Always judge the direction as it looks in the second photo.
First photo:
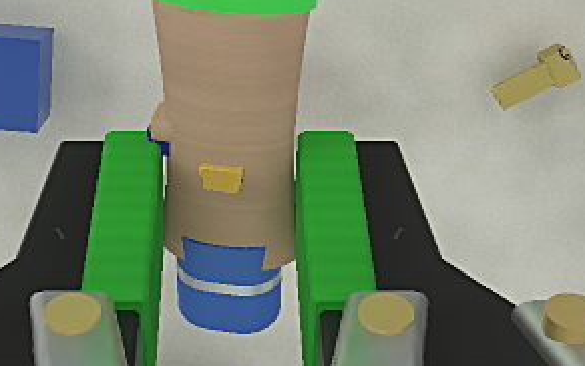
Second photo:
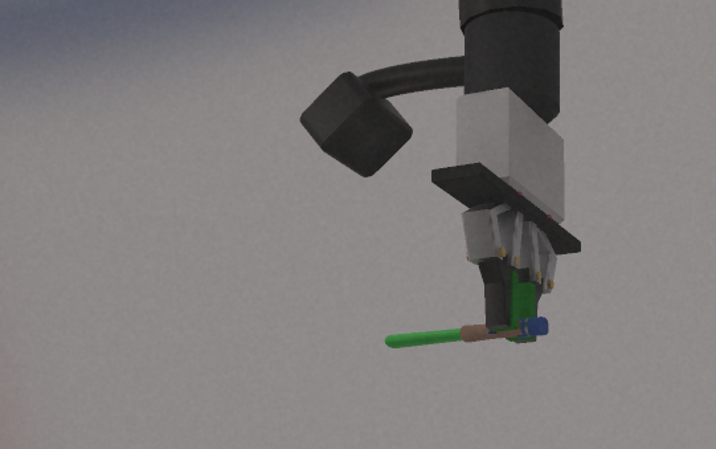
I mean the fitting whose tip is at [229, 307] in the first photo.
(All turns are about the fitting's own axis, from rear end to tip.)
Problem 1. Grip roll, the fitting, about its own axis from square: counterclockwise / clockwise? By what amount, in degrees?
12° counterclockwise

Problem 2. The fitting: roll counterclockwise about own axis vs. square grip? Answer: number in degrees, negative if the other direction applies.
+12

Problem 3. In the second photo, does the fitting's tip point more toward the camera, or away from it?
toward
